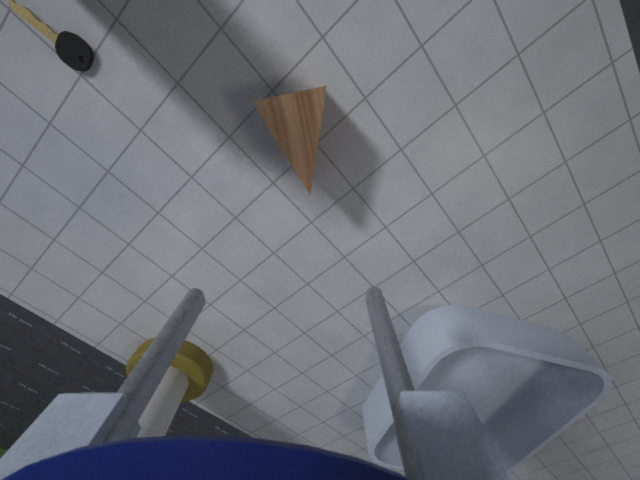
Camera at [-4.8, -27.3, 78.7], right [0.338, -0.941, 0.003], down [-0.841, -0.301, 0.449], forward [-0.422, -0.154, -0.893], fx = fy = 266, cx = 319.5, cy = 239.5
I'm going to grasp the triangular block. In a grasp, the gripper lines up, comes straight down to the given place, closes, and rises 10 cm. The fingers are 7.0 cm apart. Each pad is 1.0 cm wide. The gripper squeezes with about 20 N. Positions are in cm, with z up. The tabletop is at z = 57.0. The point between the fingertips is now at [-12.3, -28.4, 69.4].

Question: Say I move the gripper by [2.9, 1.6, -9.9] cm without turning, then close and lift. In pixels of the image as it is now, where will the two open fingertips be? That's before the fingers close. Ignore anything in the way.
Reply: [241, 171] and [339, 171]

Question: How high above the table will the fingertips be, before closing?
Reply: 2.5 cm

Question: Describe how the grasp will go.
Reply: It's held firmly, and lifts cleanly.
